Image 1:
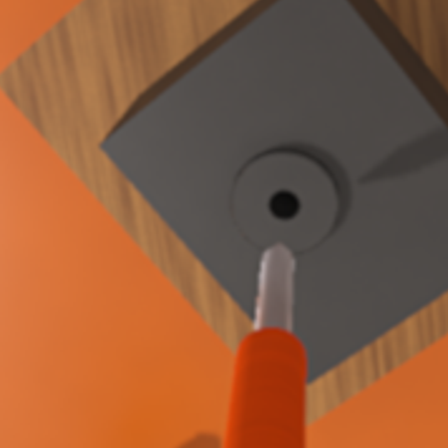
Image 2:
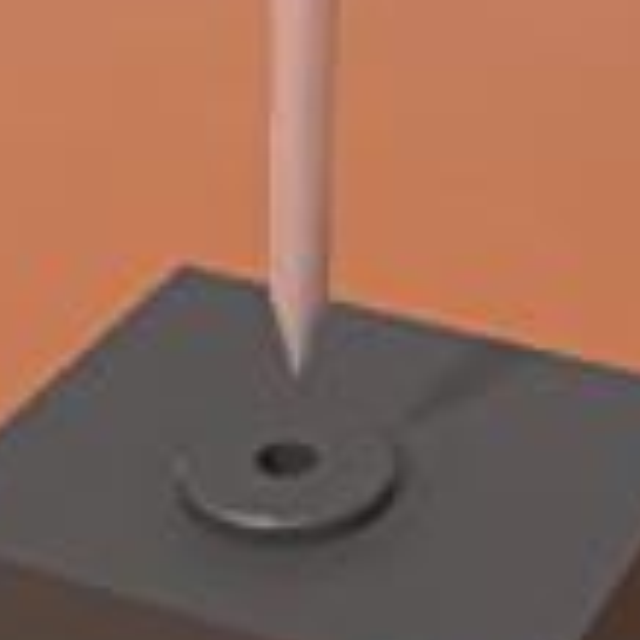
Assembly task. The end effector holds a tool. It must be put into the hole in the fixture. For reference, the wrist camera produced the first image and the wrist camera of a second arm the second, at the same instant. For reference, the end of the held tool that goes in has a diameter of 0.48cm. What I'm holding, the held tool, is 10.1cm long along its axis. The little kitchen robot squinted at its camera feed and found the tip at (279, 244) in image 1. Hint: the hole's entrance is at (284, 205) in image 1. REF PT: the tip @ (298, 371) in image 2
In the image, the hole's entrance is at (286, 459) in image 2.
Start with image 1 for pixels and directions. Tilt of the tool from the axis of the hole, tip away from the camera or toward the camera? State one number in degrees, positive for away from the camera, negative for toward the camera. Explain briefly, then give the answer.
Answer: If it were straight, the tool would be seen about 22° from end-on
It's seen about 21° from end-on
Its rear end leans 22 - 21 = 1° toward the camera, so its tip points away from the camera
Final answer: 1
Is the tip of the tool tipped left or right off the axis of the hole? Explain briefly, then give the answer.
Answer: Tip at (279, 244)
50 mm back along its center line: (268, 397)
If it were straight, that would be at (243, 403)
The difference has a component of 23.3 px right
At about 8.52 px/mm, that's 23.3 / 8.52 = 2.7 mm
Its rear end leans asin(2.7 / 50) = 3° that way, so its tip points left
Final answer: left
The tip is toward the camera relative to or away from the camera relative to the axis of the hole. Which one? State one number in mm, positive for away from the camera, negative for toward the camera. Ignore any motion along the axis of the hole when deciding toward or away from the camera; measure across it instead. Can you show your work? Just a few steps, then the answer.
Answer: Image 1: tip at (279, 244), hole at (284, 205)
Image 2: tip at (298, 371), hole at (286, 459)
Let g be the gap along the axis, d the offset away from image 1's camera, and s the offset to the right in image 1
s ≈ 0.7 mm
In image 1 it looks 6.2 mm out along the axis: 0.35 g + 0.94 d = 6.2
In image 2 it looks 6.8 mm out along the axis: 0.83 g - 0.54 d + 0.09 s = 6.8
Solving: g = 10.0 mm, d = 2.9 mm
Final answer: 2.9
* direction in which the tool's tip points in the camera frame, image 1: [0.05, -0.38, 0.92]
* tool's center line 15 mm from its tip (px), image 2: (301, 198)
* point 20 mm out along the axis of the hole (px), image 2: (279, 243)
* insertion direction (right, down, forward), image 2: [0.01, 0.86, 0.51]
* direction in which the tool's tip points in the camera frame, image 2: [-0.04, 0.88, 0.48]
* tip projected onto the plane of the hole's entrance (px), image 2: (301, 477)
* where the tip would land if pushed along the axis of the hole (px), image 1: (284, 222)
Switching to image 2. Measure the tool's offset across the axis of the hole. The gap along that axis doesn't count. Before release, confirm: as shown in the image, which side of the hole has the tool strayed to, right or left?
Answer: Right
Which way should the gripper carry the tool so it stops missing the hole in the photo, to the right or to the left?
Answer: It should carry it to the left.
